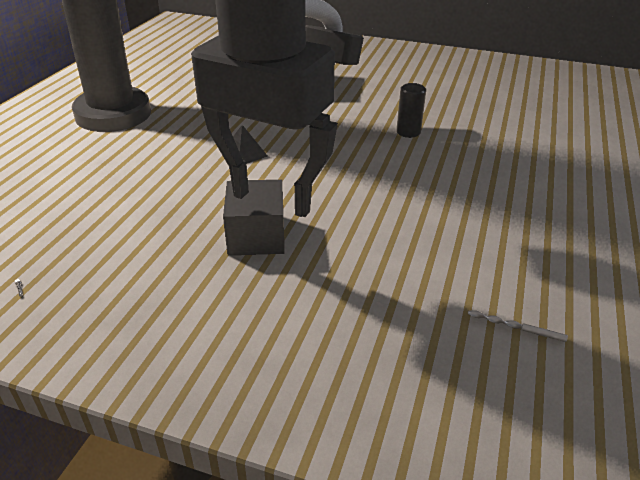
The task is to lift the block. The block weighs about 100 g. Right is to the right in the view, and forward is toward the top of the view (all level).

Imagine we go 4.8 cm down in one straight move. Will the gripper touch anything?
Yes.
